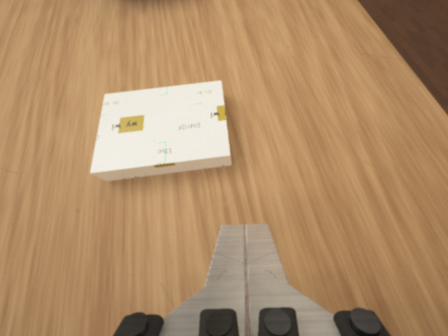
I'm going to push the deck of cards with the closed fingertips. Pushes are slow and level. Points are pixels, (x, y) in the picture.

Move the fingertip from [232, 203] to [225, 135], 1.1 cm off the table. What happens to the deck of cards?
It slides, and turns counterclockwise by about 20° (seen from above).
